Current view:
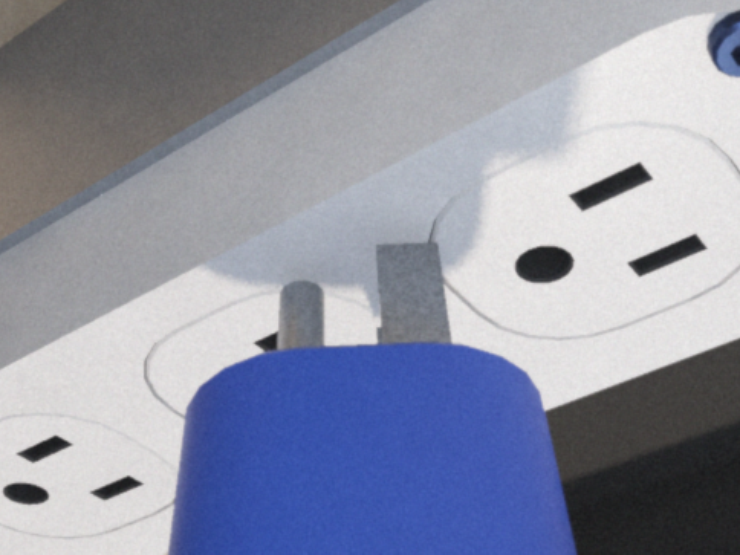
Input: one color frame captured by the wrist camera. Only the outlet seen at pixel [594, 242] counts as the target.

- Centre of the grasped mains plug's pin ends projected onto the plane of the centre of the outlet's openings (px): [357, 283]
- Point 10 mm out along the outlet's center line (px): [612, 323]
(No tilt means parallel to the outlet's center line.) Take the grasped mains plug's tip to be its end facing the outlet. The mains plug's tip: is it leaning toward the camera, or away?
away
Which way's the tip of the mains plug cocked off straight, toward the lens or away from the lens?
Away
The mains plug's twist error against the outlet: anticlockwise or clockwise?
The twist error is clockwise.
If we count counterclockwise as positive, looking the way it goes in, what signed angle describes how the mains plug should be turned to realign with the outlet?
36°
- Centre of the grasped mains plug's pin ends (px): [357, 290]
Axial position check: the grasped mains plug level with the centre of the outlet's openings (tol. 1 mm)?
Yes
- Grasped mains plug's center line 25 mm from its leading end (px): [367, 511]
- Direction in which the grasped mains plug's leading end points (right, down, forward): [-0.05, -0.59, 0.80]
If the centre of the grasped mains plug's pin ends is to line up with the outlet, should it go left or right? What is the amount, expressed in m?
Right, 0.0250 m
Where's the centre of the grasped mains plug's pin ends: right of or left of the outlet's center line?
Left
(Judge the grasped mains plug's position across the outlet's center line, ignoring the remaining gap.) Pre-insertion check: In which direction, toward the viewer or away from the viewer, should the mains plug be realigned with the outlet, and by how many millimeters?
Toward the viewer, 3.0 mm
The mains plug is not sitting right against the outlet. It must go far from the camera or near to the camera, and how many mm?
Near to the camera, by 3.0 mm.
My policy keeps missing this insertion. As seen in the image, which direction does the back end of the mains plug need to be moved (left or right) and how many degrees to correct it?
Left, 3 degrees
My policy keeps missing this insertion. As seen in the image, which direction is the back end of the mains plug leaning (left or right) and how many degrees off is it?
Right, 3 degrees
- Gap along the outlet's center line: 0.0010 m
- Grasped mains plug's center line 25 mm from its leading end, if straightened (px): [355, 522]
